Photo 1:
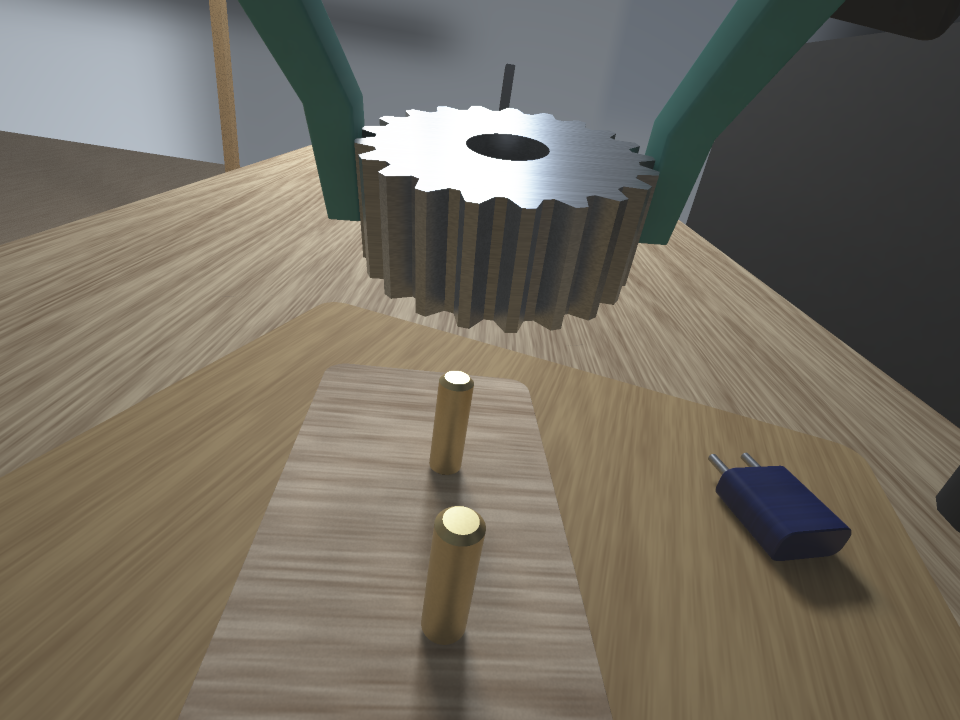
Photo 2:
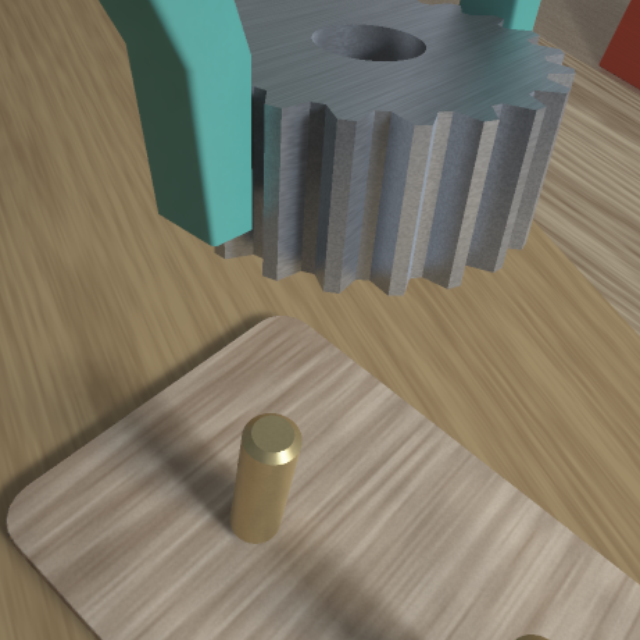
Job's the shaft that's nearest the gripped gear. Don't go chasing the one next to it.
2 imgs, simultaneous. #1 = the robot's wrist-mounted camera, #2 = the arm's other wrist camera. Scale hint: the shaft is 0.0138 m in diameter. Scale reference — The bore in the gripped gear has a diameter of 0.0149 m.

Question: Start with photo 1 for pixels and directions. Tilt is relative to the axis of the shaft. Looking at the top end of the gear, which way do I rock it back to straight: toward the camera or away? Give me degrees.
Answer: Away from the camera, 11°
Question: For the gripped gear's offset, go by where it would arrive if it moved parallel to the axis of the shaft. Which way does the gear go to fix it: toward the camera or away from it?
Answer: Toward the camera, 4.1 mm.
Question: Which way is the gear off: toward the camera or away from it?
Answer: Away from the camera, 4.1 mm.
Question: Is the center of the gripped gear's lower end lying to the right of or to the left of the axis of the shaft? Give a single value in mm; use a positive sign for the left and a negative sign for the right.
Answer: +2.1
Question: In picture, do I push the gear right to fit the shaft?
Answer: Yes
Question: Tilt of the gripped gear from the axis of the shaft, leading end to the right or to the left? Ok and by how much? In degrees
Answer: 2 degrees right
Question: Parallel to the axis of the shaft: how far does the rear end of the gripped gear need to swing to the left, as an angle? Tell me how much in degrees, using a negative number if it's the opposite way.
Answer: -2
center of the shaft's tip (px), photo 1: [461, 520]
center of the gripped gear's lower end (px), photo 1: [495, 254]
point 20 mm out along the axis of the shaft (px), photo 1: [471, 461]
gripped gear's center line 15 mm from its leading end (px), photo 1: [503, 181]
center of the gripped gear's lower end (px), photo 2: [353, 191]
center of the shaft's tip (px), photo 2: [273, 433]
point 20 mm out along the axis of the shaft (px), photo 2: [284, 381]
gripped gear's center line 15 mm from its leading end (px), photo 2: [364, 90]
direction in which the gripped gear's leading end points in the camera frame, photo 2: [-0.08, 0.76, 0.64]
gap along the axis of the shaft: 70.6 mm
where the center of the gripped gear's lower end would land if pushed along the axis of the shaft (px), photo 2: [291, 441]
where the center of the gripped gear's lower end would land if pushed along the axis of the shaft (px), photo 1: [455, 507]
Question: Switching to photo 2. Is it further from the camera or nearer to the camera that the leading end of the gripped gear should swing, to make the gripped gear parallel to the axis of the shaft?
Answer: further
